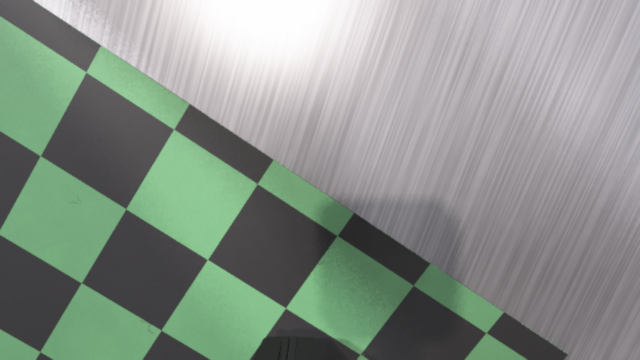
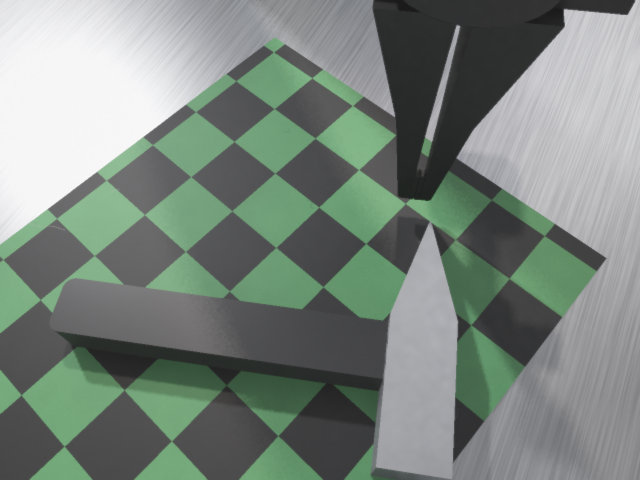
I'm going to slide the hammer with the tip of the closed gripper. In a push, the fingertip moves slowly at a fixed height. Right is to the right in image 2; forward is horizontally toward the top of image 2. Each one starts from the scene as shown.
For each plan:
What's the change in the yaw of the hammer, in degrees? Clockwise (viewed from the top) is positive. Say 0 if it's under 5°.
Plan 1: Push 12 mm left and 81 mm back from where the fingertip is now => 8
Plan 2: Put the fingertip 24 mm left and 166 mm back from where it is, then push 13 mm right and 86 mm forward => 0
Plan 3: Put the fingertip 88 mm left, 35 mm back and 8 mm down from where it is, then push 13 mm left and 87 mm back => -41
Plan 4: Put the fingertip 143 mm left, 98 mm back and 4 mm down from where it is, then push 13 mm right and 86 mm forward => 29
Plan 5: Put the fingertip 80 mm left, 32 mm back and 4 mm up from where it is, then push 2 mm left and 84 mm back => -42
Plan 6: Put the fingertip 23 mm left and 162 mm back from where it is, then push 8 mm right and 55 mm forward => 0
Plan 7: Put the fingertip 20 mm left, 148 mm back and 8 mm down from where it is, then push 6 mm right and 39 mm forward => 0
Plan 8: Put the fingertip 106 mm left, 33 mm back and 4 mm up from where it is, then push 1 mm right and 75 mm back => -32
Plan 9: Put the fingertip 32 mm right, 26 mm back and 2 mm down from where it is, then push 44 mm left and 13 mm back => -23
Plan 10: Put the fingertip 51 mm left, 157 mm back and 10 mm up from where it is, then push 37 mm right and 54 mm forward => -13
